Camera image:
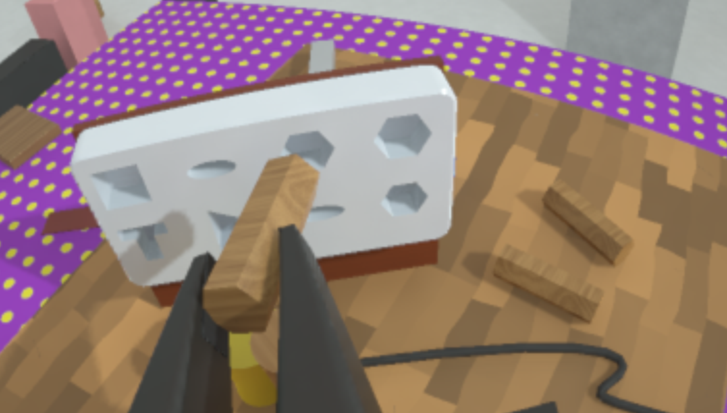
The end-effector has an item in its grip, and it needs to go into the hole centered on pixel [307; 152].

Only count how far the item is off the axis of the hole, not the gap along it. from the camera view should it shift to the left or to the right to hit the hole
to the right
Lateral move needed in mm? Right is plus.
6.4 mm
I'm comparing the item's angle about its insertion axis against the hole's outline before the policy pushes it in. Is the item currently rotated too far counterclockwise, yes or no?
Yes.
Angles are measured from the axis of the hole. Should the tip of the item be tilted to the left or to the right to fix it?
The tip should be tilted to the left.
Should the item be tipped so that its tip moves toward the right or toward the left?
Its tip should move toward the left.
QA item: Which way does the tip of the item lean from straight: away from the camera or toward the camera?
The tip leans 7° away from the camera.
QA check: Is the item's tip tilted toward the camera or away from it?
The tip is tilted 7° away from the camera.
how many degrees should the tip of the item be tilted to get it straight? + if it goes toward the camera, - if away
+7°
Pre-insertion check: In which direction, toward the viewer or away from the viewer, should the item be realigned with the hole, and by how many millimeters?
Away from the viewer, 18.1 mm
